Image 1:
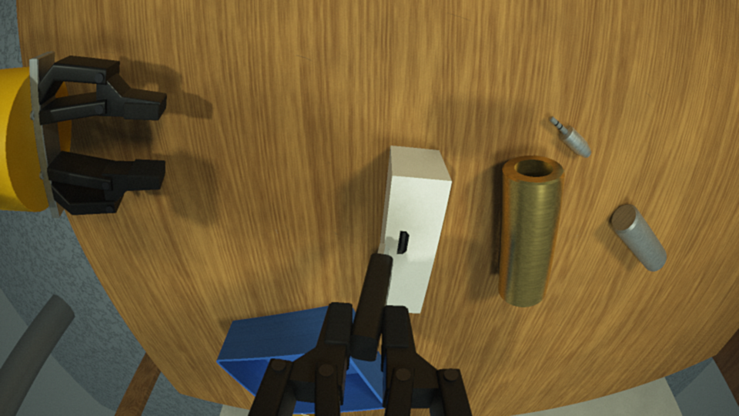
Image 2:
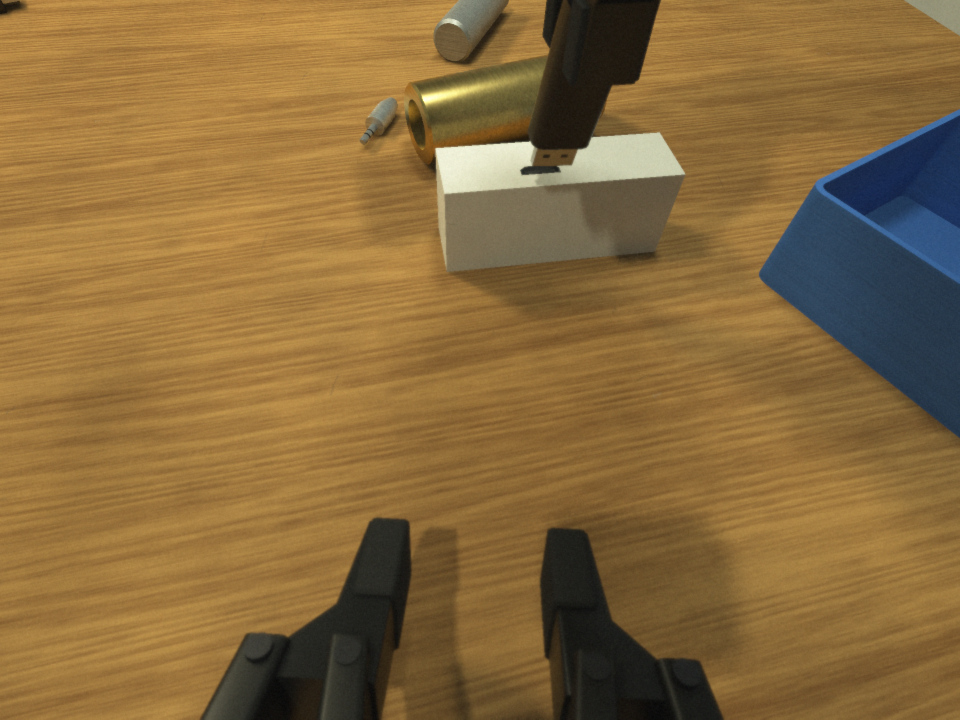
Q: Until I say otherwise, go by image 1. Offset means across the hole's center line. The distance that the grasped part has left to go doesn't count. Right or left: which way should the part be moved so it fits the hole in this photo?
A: right

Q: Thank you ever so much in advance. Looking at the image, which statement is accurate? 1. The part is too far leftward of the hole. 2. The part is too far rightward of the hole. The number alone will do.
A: 1

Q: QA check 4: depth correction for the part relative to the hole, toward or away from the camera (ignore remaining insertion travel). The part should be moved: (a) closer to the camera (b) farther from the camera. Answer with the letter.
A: b

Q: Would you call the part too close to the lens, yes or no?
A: Yes

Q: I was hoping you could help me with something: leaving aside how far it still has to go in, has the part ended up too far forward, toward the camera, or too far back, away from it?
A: forward

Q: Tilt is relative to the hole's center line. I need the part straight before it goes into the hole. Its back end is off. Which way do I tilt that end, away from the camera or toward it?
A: Toward the camera.

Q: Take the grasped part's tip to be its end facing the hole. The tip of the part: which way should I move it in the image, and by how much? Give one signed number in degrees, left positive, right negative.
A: 8°

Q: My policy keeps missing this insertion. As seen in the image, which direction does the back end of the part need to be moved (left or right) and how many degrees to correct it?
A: Right, 8 degrees

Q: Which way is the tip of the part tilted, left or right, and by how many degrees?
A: Right, 8 degrees
